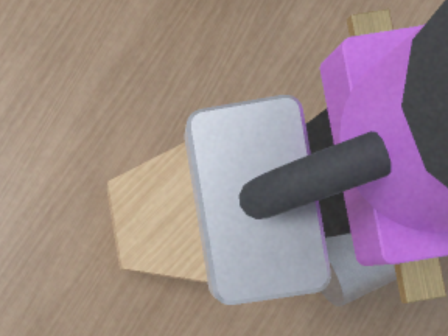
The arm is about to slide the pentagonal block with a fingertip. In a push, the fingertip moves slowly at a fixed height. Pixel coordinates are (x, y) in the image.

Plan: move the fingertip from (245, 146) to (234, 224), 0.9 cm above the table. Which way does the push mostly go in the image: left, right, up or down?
down

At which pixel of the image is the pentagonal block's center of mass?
(171, 217)

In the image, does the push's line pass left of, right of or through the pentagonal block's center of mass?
Right of it

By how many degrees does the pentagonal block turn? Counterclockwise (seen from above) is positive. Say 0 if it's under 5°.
-32
